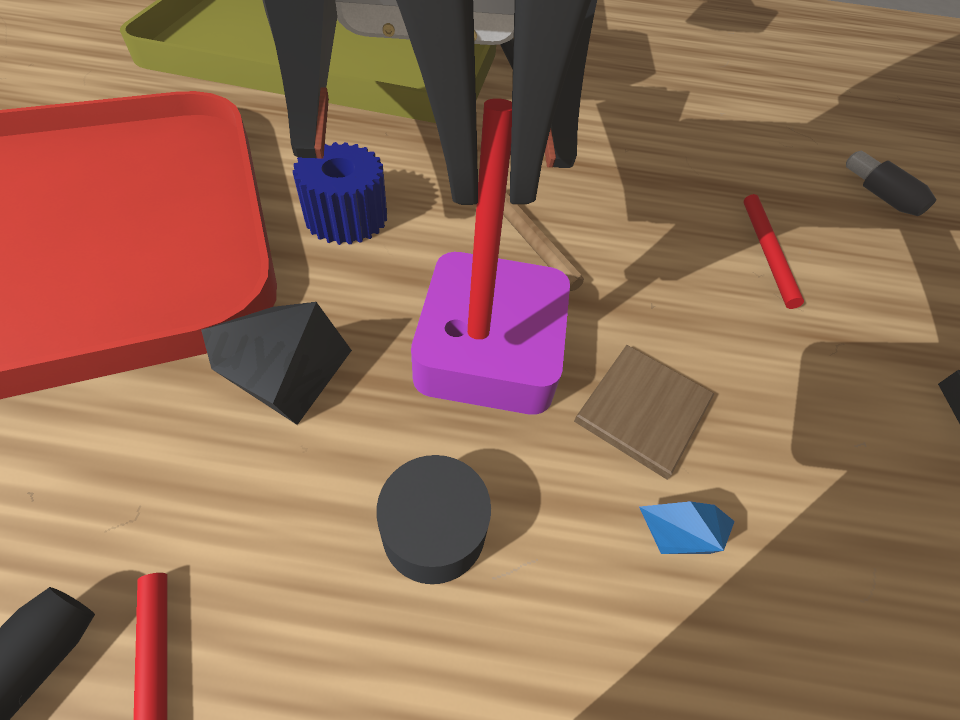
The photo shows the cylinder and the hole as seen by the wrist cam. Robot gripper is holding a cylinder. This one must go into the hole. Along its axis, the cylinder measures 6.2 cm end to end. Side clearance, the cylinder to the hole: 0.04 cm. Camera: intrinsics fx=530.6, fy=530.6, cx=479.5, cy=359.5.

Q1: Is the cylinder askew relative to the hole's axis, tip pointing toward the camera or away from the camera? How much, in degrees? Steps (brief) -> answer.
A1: If it were straight, the cylinder would be seen about 39° from end-on
It's seen about 46° from end-on
Its rear end leans 46 - 39 = 7° away from the camera, so its tip points toward the camera
So: Toward, 7 degrees

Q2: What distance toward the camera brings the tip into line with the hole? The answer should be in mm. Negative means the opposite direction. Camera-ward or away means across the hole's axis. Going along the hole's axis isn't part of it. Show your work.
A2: Tip at (478, 331), hole at (455, 328)
Gap along the axis ≈ 13.1 mm
Pushed straight in, it lands at (475, 358)
Its miss has a component of 28.8 px toward the camera
Scale that way ≈ 2.58 px/mm
Offset = 28.8 / 2.58 = 11.2 mm
So: -11.2

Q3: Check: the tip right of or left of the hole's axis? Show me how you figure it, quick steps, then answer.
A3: Tip at (478, 331), hole at (455, 328)
Gap along the axis ≈ 13.1 mm
Pushed straight in, it lands at (475, 358)
Its miss has a component of 21.9 px right
Scale that way ≈ 3.25 px/mm
Offset = 21.9 / 3.25 = 6.7 mm
So: Right

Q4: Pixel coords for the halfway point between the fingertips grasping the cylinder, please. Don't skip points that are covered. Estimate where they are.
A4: (494, 198)

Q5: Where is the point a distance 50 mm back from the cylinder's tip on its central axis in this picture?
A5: (494, 162)

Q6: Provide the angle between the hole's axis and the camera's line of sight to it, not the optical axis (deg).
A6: 39 degrees

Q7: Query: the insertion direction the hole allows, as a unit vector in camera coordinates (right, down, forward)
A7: [-0.07, 0.58, 0.81]

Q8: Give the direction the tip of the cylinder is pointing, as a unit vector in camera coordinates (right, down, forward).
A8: [-0.07, 0.68, 0.73]

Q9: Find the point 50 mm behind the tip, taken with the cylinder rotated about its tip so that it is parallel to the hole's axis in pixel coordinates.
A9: (494, 180)

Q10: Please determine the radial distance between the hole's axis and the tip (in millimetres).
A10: 13.1 mm

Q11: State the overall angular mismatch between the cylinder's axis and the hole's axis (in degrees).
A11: 8 degrees
